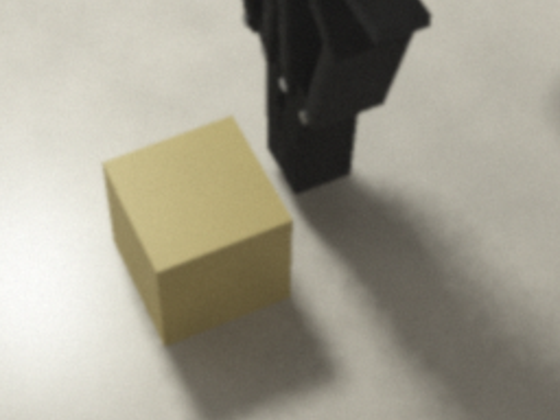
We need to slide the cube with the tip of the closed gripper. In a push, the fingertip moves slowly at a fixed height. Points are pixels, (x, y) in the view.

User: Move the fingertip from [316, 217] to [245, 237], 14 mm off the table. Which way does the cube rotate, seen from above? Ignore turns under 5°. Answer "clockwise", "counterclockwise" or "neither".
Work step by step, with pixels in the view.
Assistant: In the view, it goes mostly left.
The center of mass is at [198, 231]. Projected to the push's height, it's at [199, 246].
The push's line passes through the center of mass.
Pushing left, through the center of mass, slides it with almost no turn.
Answer: neither
